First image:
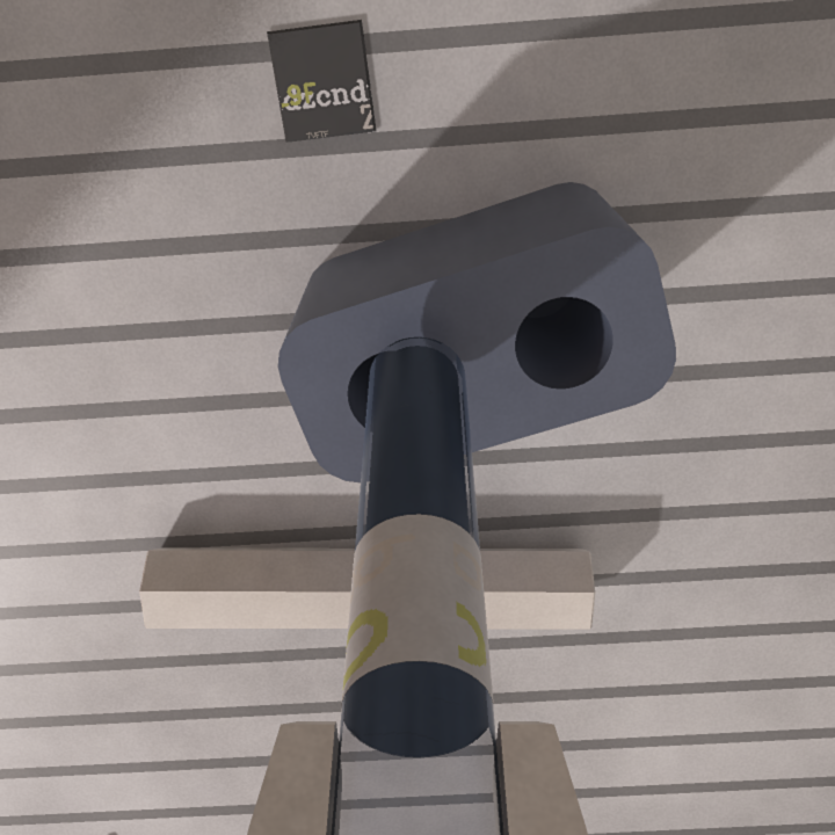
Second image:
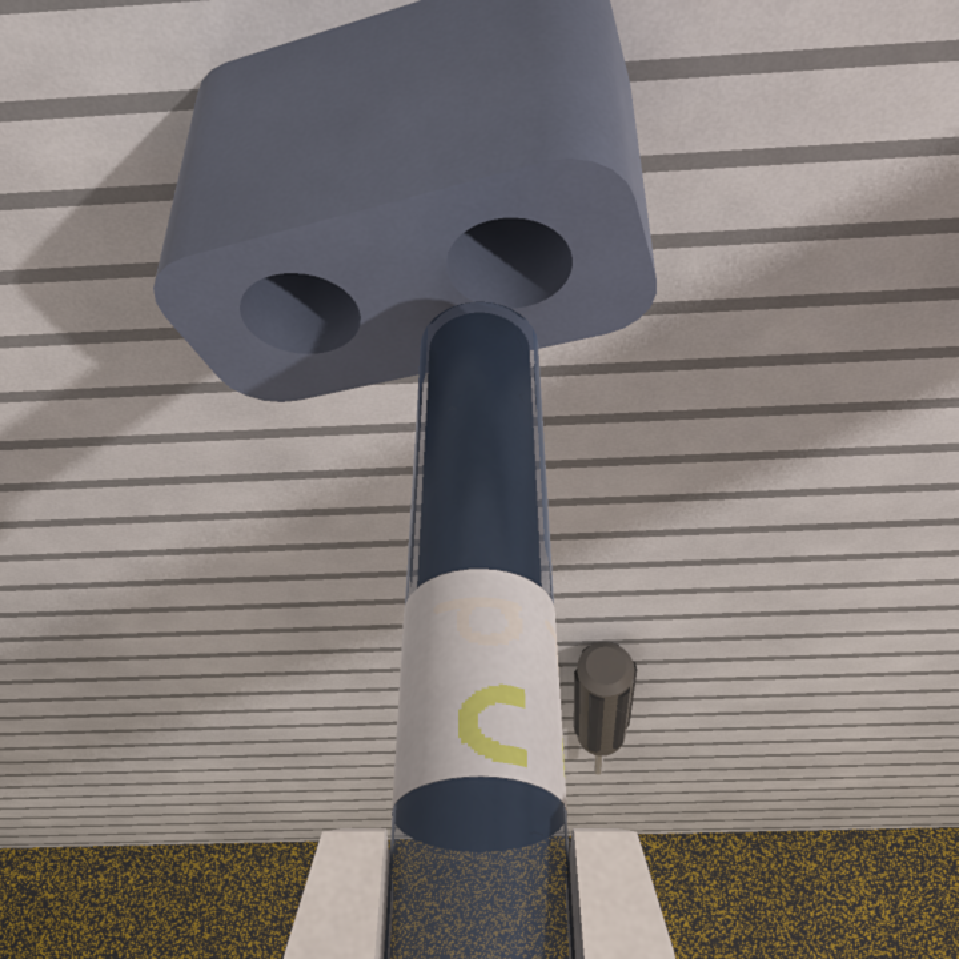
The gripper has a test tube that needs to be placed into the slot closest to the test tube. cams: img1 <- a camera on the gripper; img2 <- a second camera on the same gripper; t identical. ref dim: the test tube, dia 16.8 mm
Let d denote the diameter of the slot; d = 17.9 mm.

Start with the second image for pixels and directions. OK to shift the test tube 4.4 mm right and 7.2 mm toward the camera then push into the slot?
Not yet. Swing the test tube's back end 10 degrees away from the camera, pivoting on its tip. Then make that move, and push it straight in.
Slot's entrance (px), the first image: [395, 395]
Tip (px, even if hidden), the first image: [417, 375]
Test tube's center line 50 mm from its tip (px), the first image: [417, 580]
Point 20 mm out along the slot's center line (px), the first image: [391, 442]
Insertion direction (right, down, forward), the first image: [0.00, -0.42, 0.91]
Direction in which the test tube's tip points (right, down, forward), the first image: [0.00, -0.57, 0.82]
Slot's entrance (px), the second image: [509, 265]
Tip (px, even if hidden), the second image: [479, 344]
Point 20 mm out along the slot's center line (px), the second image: [512, 377]
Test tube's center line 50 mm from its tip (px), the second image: [479, 639]
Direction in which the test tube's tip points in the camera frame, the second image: [0.00, -0.74, 0.68]
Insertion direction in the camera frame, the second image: [0.00, -0.84, 0.54]
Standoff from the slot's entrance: 8.3 mm
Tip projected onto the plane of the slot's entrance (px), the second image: [479, 301]
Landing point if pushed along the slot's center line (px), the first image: [417, 358]
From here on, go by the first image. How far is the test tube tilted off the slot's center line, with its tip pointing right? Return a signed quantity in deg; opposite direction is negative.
-1
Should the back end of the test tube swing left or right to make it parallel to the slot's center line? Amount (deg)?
Left, 1 degree
